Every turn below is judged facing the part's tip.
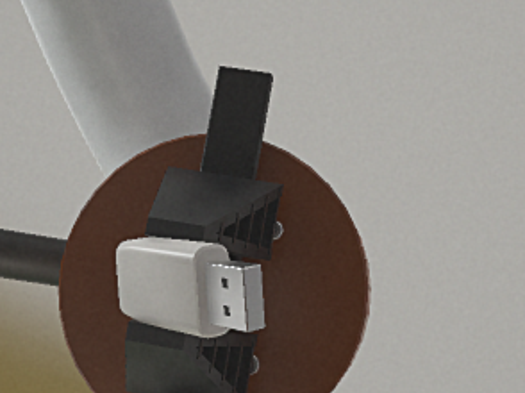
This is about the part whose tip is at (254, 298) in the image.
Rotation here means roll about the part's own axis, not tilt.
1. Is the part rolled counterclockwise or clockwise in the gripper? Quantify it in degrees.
18 deg counterclockwise
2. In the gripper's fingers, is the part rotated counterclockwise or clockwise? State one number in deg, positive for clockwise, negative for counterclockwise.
-18
